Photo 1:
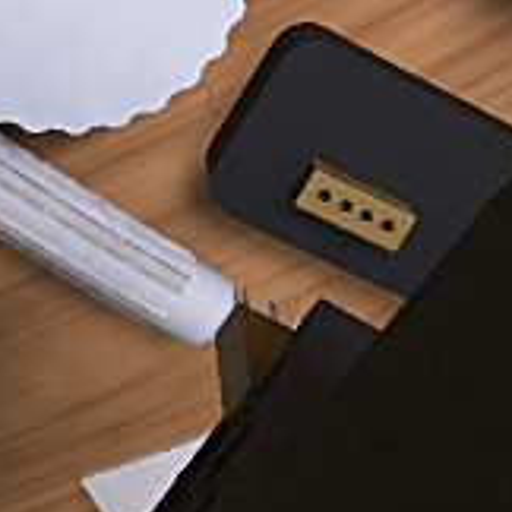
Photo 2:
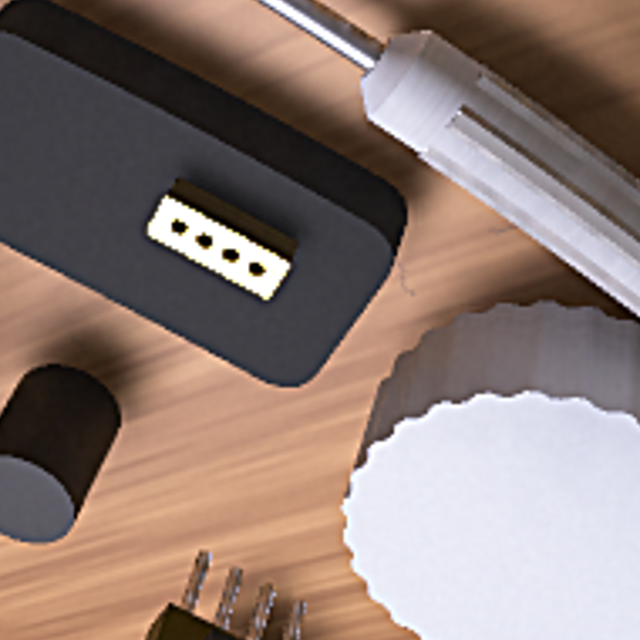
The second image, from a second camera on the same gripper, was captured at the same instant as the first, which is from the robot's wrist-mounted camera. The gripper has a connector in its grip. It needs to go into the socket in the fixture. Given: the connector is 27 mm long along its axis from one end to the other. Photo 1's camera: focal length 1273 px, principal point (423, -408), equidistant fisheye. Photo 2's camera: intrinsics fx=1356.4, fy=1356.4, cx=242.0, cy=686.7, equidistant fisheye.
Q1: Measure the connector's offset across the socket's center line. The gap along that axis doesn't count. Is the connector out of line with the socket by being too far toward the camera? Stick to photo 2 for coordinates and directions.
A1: No

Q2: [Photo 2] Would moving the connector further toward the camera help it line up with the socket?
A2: Yes

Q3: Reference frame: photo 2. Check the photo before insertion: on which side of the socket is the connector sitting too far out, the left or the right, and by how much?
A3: The right, 17.2 mm
